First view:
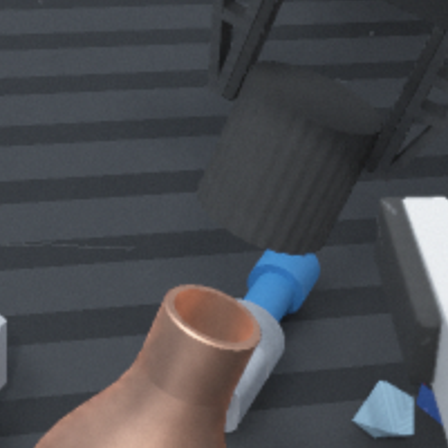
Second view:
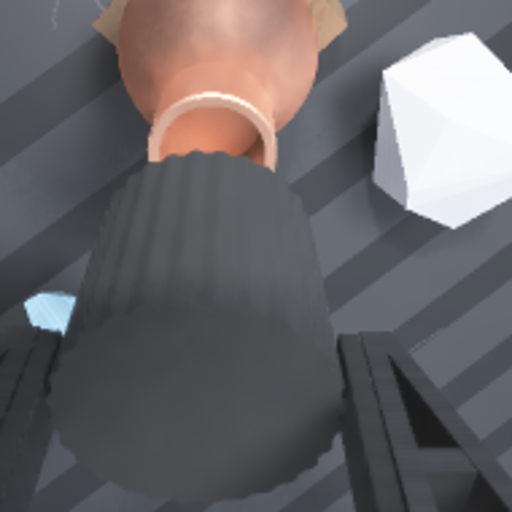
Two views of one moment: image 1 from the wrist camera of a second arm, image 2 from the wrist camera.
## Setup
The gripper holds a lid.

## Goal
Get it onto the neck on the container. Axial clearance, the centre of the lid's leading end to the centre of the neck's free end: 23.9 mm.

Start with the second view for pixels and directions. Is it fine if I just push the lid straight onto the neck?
Yes. It's lined up and straight, so slide it straight on.
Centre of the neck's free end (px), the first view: (214, 315)
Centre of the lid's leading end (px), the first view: (261, 215)
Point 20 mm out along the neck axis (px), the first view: (253, 232)
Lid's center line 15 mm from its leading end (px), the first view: (293, 147)
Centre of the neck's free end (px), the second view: (212, 155)
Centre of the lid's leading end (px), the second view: (207, 243)
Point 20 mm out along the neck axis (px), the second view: (208, 225)
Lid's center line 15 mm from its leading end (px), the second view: (202, 328)
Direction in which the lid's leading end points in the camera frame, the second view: [-0.01, -0.50, 0.86]
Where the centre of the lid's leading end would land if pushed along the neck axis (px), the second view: (212, 155)
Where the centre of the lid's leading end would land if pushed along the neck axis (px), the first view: (214, 315)
